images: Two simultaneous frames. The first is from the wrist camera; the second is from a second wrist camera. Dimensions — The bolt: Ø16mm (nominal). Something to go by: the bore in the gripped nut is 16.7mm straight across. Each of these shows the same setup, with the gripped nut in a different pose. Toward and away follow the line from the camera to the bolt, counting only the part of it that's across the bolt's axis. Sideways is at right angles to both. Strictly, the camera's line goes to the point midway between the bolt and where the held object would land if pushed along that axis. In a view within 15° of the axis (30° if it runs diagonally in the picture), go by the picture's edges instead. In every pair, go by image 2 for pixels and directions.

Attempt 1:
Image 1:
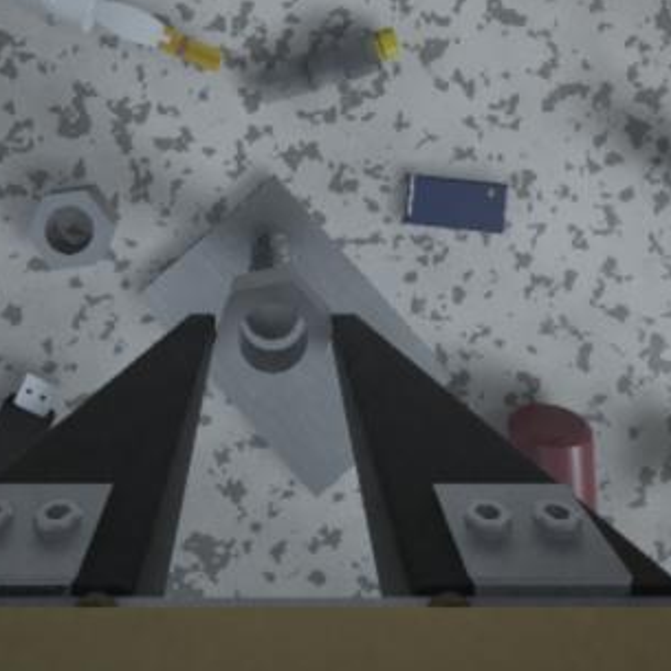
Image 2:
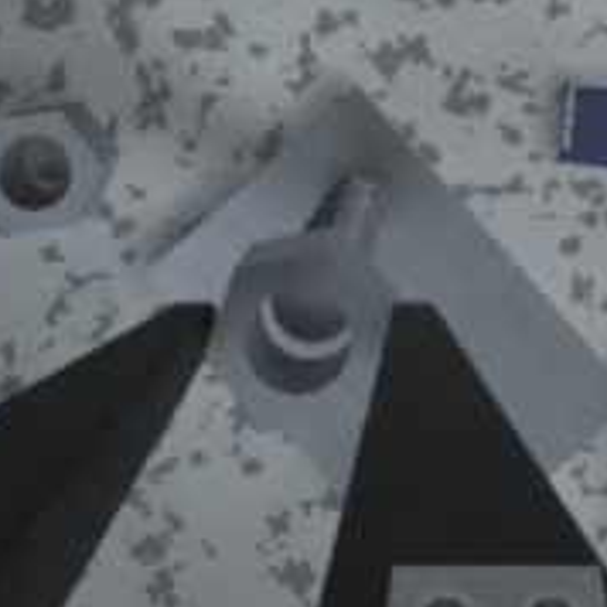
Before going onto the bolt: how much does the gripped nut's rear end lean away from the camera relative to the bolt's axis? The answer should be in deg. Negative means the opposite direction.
0
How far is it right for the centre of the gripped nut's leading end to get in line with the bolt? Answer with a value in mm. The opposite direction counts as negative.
-0.2
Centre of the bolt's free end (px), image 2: (313, 300)
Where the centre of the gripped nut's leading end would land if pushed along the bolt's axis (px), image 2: (315, 300)
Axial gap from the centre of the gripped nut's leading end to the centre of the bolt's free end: 4.2 mm

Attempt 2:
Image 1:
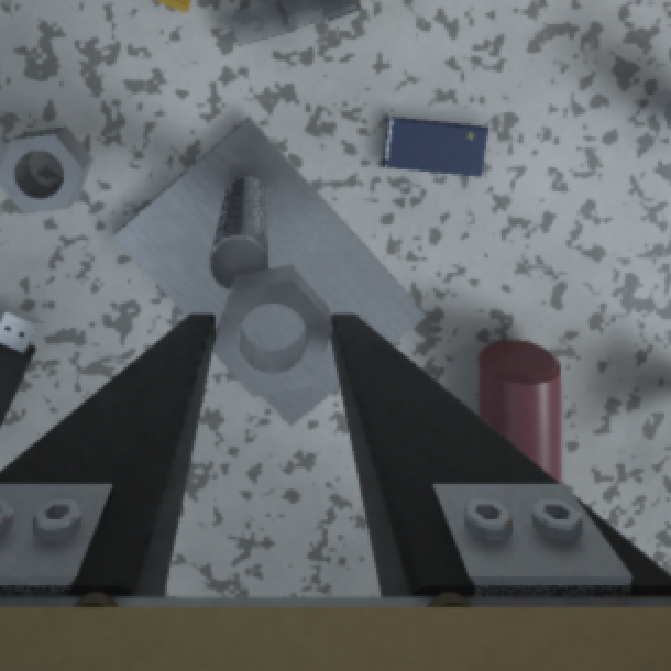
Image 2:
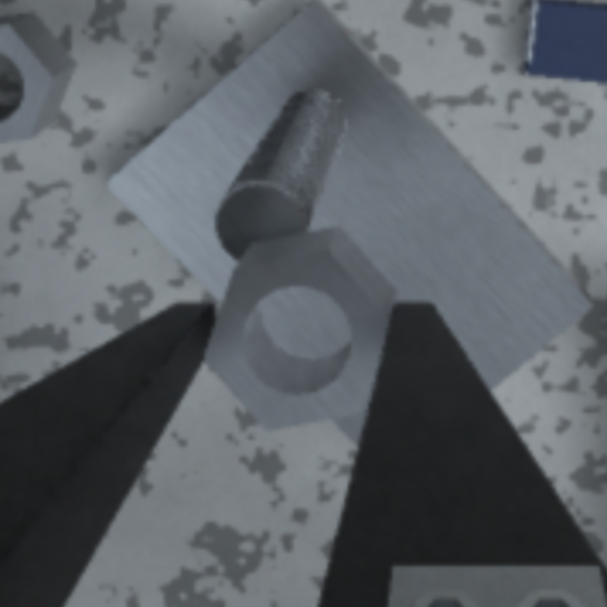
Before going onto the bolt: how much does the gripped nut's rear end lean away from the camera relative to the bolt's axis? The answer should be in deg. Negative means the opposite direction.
-7
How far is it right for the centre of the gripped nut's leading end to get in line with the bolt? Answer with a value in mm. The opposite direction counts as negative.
-13.3
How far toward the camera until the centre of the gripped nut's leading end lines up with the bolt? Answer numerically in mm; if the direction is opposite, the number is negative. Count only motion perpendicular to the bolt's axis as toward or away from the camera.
+8.6
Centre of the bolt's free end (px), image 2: (259, 226)
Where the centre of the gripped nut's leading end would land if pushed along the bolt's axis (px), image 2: (314, 299)
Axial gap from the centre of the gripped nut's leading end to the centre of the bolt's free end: 3.5 mm
